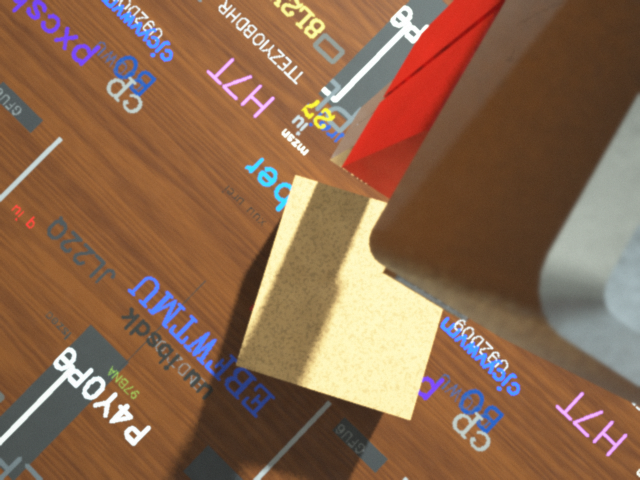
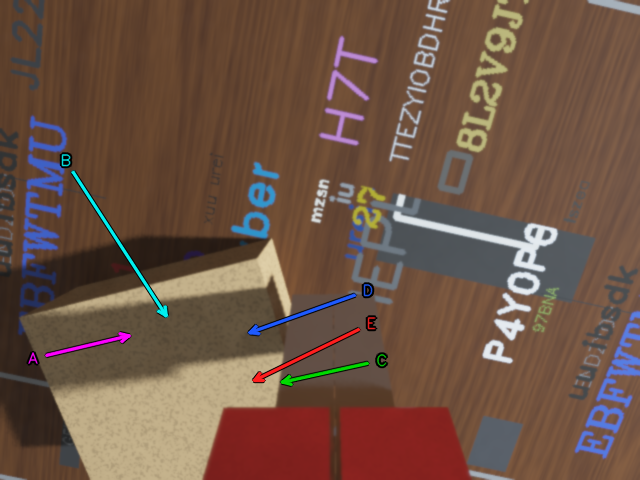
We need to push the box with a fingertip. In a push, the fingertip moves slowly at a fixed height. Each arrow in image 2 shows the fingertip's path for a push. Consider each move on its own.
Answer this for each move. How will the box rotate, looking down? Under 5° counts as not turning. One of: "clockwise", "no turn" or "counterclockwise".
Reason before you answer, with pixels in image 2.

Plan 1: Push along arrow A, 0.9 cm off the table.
Center of mass: (188, 366)
Path: (46, 355) to (128, 335)
Looking along the push, its line passes 1.6 cm left of the center of mass.
Pushing on the left turns it clockwise.
Answer: clockwise

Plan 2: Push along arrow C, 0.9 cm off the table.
Center of mass: (188, 366)
Path: (367, 363) to (282, 382)
Looking along the push, its line passes 2.0 cm left of the center of mass.
Pushing on the left turns it clockwise.
Answer: clockwise
